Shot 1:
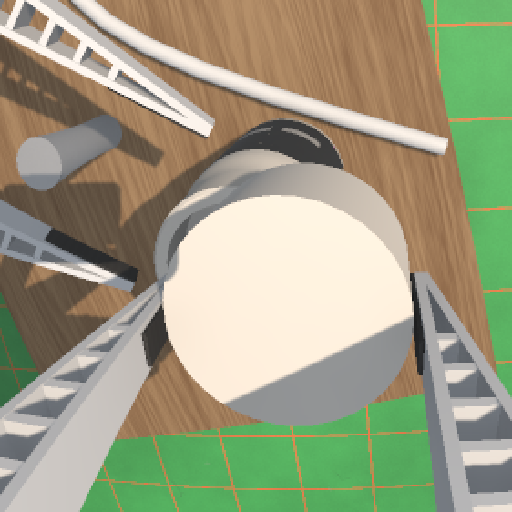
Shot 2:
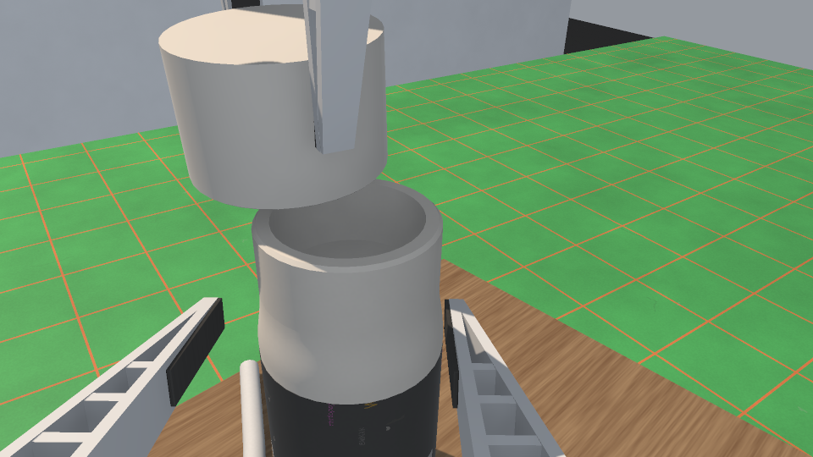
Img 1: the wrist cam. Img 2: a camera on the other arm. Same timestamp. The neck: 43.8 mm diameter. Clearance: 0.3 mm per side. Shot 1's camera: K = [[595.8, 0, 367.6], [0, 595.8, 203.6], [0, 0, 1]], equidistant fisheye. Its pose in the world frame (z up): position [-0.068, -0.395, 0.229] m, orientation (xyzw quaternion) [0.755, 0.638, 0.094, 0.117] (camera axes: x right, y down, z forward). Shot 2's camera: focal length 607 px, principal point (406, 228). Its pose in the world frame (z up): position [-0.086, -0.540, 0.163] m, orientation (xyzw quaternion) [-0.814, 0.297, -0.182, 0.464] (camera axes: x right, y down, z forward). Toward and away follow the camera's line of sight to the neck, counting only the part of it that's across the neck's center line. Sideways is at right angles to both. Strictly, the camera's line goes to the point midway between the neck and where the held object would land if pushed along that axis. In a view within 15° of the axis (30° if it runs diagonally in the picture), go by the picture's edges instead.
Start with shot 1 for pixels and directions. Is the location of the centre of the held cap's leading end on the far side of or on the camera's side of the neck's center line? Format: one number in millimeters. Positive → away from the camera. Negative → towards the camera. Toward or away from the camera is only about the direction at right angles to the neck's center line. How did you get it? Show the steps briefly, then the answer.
Shot 1: leading end at (306, 263), neck at (234, 271)
Shot 2: leading end at (290, 160), neck at (348, 216)
Let g be the gap along the axis, d the offset away from shot 1's camera, and s the offset to the right in shot 1
s ≈ 15.3 mm
In shot 1 it looks -9.5 mm out along the axis: 0.45 g + 0.89 d - 0.1 s = -9.5
In shot 2 it looks 14.0 mm out along the axis: 0.87 g + 0.02 d + 0.48 s = 14.0
Solving: g = 7.9 mm, d = -13.0 mm
So: -13.0
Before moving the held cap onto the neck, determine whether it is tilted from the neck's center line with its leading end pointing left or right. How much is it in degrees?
right, 3 degrees
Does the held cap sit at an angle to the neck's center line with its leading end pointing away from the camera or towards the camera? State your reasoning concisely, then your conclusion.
If it were straight, the held cap would be seen about 24° from end-on
It's seen about 21° from end-on
Its tail end leans 24 - 21 = 3° towards the camera, so its leading end points away from the camera
So: away
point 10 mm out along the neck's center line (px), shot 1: (225, 288)
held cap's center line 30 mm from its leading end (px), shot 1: (285, 318)
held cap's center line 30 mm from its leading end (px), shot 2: (274, 35)
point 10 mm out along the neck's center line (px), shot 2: (347, 176)
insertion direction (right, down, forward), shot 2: [-0.02, 0.86, 0.50]
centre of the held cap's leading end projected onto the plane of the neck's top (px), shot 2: (292, 188)
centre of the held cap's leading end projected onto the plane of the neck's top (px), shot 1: (309, 250)
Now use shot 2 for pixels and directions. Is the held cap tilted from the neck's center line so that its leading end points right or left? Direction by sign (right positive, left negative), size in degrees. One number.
2
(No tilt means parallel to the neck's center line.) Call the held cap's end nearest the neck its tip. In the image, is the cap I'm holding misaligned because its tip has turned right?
Yes
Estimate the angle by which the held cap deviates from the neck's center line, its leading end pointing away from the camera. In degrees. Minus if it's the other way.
3
